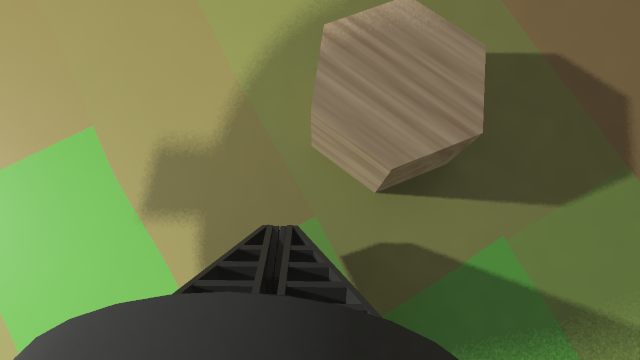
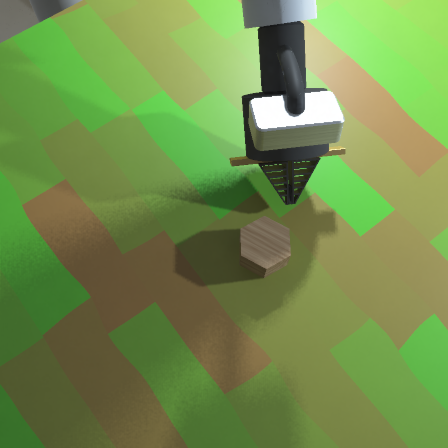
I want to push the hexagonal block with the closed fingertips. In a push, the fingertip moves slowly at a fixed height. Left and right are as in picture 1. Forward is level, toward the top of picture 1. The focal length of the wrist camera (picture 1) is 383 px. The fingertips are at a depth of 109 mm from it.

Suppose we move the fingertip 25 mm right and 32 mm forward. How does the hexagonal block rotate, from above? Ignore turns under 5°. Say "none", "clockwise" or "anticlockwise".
none

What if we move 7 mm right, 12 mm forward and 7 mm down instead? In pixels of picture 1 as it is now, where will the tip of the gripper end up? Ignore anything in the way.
(305, 199)

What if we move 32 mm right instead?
(392, 236)
